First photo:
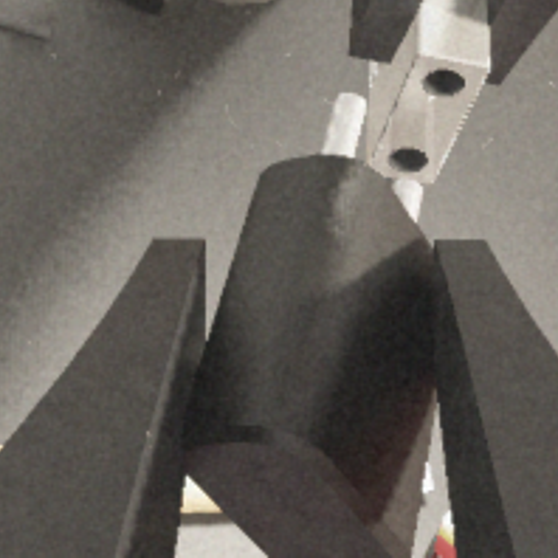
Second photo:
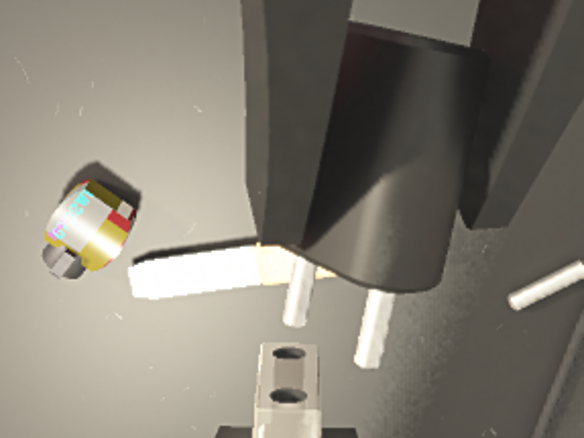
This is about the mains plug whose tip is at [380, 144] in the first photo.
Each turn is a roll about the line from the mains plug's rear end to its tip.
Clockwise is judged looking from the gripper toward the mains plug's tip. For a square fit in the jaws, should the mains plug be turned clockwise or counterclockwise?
clockwise
